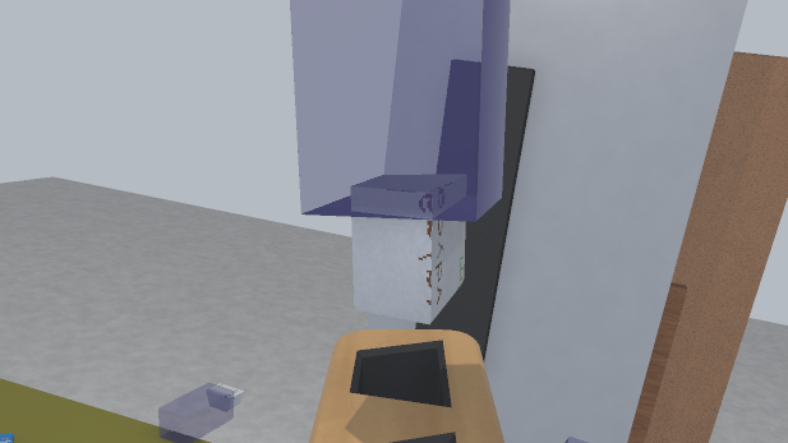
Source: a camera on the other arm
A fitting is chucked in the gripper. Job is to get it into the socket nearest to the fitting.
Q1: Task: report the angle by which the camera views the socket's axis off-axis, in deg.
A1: 67
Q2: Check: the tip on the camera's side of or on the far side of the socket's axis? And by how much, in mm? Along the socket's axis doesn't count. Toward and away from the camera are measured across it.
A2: 2.5 mm to the camera's side
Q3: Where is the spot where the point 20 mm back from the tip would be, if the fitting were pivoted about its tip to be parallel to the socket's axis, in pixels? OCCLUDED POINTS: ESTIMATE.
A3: (409, 146)
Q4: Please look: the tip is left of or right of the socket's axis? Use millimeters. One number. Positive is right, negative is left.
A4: 1.3
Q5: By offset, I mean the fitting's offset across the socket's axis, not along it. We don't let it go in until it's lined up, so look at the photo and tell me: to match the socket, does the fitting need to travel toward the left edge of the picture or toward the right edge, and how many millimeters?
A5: Toward the left edge, 1.3 mm
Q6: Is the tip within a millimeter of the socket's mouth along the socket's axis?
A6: no
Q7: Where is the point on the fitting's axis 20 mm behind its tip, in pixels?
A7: (409, 146)
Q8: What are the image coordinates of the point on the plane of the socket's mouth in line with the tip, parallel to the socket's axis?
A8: (409, 377)
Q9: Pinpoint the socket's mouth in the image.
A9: (400, 370)
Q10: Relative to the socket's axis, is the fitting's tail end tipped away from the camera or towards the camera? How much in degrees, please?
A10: 2 degrees away
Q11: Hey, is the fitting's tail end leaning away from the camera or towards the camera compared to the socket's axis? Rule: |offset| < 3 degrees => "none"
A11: none
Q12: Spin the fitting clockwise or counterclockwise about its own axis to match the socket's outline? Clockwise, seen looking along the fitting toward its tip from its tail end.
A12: counterclockwise
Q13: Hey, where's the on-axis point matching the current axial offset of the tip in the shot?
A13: (399, 294)
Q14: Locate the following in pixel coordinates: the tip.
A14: (409, 300)
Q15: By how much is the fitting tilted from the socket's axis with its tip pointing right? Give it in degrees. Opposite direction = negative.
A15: 0
